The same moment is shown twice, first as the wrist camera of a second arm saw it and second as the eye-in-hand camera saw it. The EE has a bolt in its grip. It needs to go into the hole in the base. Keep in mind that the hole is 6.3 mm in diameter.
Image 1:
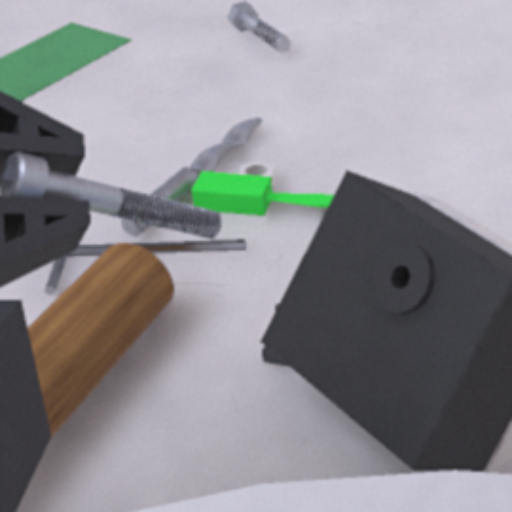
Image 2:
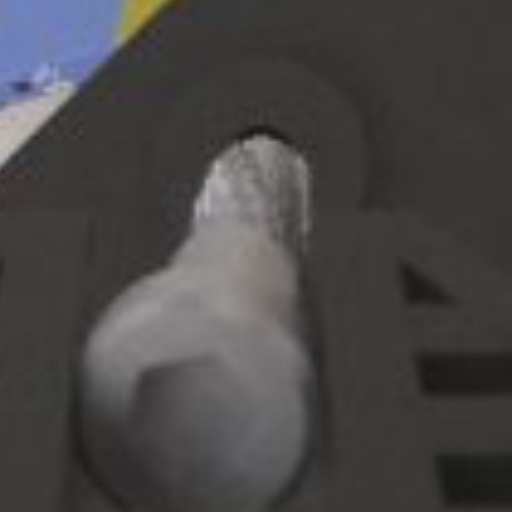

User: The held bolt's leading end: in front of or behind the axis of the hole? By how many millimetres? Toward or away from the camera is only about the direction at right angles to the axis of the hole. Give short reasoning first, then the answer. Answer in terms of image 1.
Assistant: Tip at [214, 225], hole at [400, 277]
Gap along the axis ≈ 66.8 mm
Pushed straight in, it lands at [405, 275]
Its miss has a component of 3.9 px toward the viewer
Scale that way ≈ 3.01 px/mm
Offset = 3.9 / 3.01 = 1.3 mm
=> 1.3 mm in front
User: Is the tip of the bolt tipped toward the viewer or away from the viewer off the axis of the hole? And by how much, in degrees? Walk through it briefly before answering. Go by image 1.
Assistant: Tip at [214, 225]
30 mm back along its center line: [82, 193]
If it were straight, that would be at [95, 194]
The difference has a component of 14.2 px away from the viewer
At about 3.23 px/mm, that's 14.2 / 3.23 = 4.4 mm
Its back end leans asin(4.4 / 30) = 8° that way, so its tip points toward the viewer
=> 8 degrees toward
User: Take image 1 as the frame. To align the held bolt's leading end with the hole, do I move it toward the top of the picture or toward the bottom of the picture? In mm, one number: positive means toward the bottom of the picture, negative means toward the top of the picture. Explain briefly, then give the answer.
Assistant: Tip at [214, 225], hole at [400, 277]
Gap along the axis ≈ 66.8 mm
Pushed straight in, it lands at [405, 275]
Its miss has a component of 2.9 px toward the top of the picture
Scale that way ≈ 3.84 px/mm
Offset = 2.9 / 3.84 = 0.8 mm
=> 0.8
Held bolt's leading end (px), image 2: [261, 188]
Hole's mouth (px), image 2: [261, 162]
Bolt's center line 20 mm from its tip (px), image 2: [237, 269]
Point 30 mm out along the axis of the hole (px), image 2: [261, 180]
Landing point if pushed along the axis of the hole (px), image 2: [260, 145]
